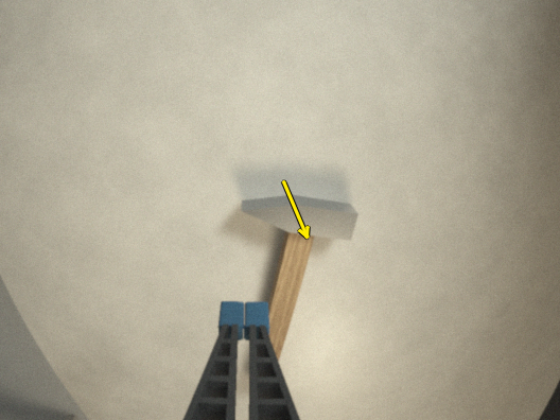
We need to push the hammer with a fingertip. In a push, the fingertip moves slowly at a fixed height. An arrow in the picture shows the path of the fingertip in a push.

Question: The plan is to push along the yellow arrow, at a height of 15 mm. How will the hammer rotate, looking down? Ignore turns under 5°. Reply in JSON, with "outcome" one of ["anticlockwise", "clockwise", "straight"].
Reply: {"outcome": "straight"}
